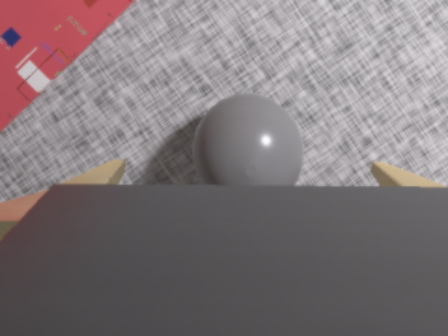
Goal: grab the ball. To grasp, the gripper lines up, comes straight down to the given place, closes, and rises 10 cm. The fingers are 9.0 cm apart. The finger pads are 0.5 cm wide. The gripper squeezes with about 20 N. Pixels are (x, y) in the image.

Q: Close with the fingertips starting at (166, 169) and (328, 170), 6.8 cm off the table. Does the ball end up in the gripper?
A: No
